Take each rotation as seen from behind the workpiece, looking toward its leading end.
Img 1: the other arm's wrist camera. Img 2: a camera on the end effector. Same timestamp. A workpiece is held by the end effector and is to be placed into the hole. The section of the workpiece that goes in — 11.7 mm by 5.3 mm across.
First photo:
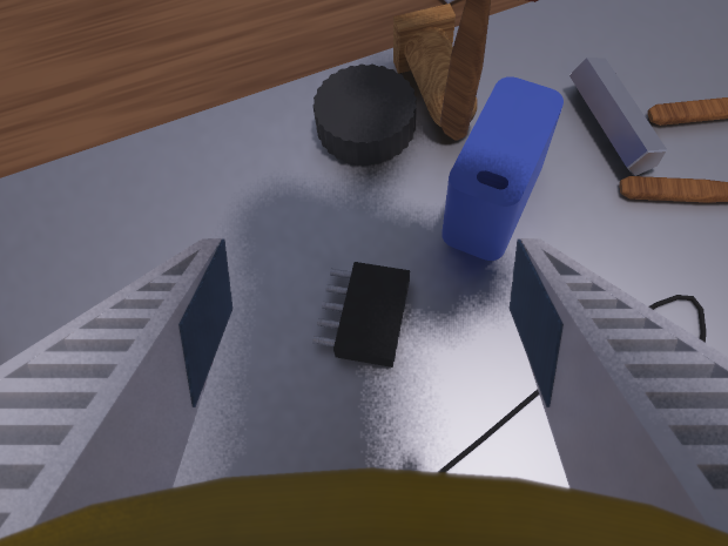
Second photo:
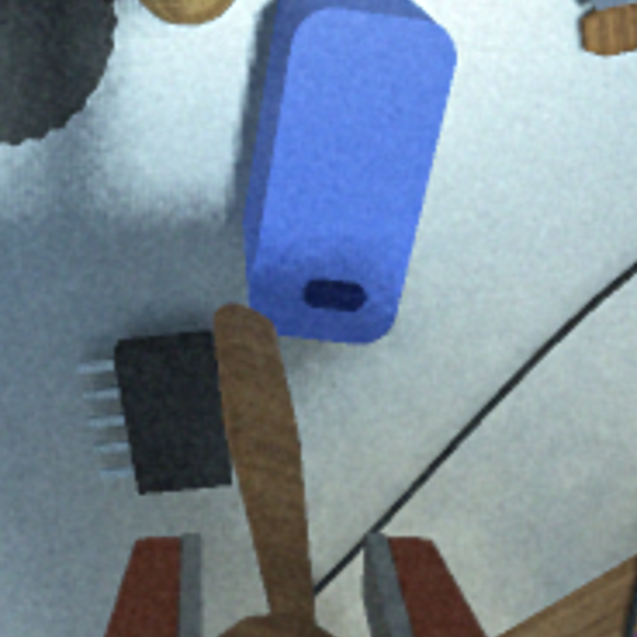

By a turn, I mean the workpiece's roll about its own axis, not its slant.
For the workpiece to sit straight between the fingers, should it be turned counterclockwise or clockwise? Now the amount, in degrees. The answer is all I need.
24° counterclockwise

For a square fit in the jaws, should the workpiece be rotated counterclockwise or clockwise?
Counterclockwise
